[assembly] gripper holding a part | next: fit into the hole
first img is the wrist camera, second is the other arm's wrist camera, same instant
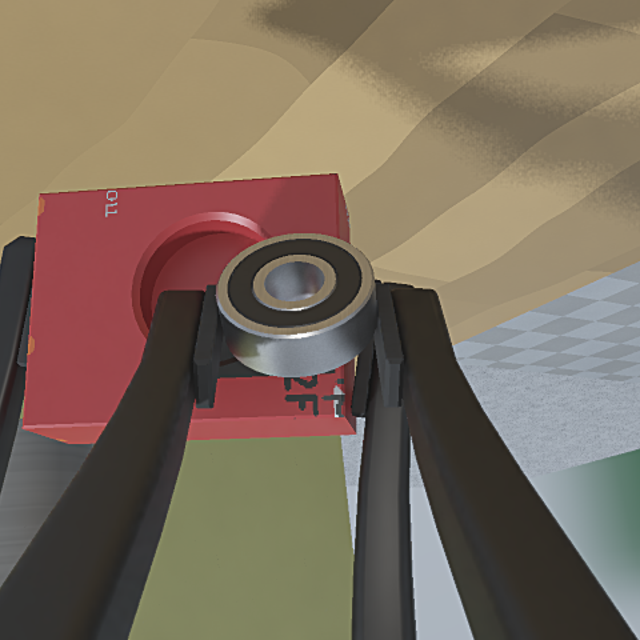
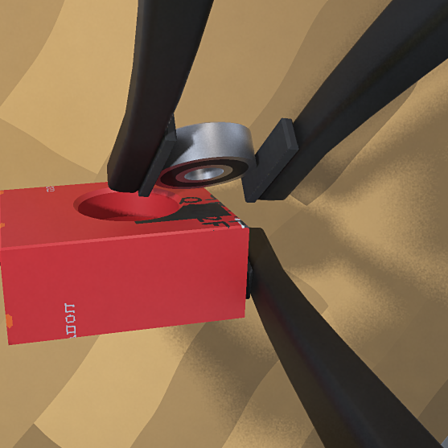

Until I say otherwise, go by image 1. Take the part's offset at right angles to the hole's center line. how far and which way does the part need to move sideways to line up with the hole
13.4 mm left

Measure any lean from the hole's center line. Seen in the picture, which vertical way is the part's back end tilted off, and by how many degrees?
Up, 33°

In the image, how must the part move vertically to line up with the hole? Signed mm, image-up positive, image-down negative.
+6.7 mm

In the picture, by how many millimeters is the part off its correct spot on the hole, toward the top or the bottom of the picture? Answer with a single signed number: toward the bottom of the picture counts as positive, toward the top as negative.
+6.7 mm

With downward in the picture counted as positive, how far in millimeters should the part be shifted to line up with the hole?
-6.7 mm
